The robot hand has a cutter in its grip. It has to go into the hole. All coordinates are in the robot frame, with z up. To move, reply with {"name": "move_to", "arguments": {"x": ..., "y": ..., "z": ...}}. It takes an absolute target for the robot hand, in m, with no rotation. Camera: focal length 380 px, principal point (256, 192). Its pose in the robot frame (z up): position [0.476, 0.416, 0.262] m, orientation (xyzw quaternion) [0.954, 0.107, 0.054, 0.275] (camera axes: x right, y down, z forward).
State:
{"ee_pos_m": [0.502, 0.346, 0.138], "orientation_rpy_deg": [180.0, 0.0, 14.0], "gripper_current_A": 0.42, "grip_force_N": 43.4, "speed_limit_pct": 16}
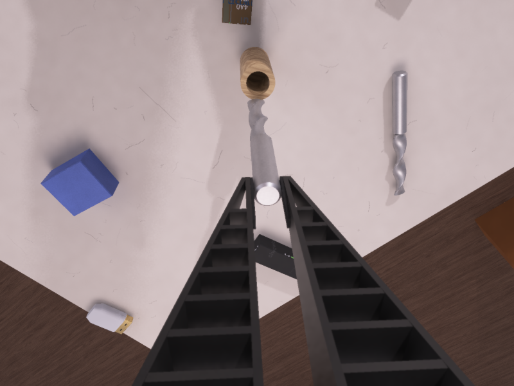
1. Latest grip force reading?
43.4 N
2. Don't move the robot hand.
{"name": "move_to", "arguments": {"x": 0.502, "y": 0.346, "z": 0.138}}
